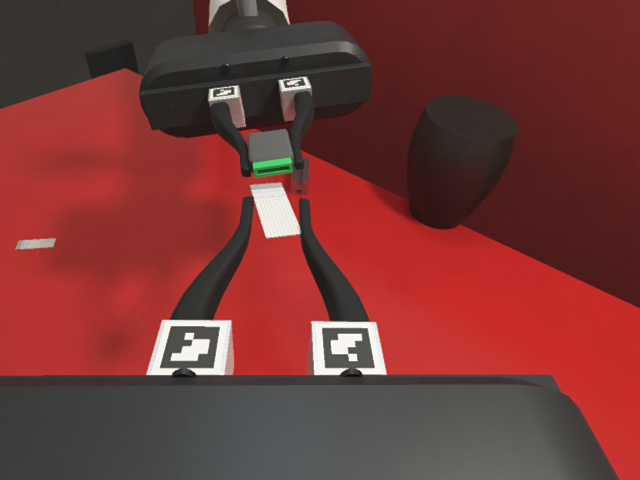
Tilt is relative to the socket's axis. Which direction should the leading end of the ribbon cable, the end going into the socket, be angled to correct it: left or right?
right
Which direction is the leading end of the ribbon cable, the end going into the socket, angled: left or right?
left
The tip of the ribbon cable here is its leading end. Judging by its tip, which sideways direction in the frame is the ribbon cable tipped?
Left
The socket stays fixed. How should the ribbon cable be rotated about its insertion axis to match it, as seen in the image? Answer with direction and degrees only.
counterclockwise 9 degrees
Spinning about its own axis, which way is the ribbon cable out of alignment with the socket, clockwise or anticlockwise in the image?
It's out clockwise.
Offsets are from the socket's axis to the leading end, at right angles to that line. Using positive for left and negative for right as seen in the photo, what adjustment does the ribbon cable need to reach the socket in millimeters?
-4.1 mm
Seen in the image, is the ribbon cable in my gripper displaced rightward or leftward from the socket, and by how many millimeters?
Leftward, 4.1 mm
